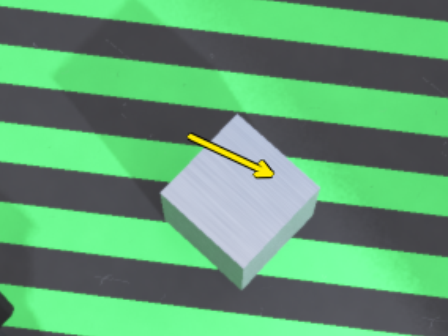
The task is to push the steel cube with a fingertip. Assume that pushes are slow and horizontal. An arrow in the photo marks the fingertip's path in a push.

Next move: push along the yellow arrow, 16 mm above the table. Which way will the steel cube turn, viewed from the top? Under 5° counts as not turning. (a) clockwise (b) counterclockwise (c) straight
a
